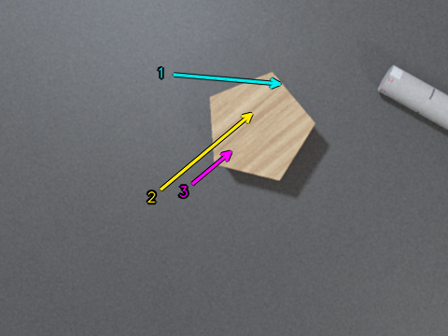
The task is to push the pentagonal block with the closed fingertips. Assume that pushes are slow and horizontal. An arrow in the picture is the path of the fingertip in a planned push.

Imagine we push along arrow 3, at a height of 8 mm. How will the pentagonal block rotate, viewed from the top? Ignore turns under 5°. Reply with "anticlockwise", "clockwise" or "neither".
neither
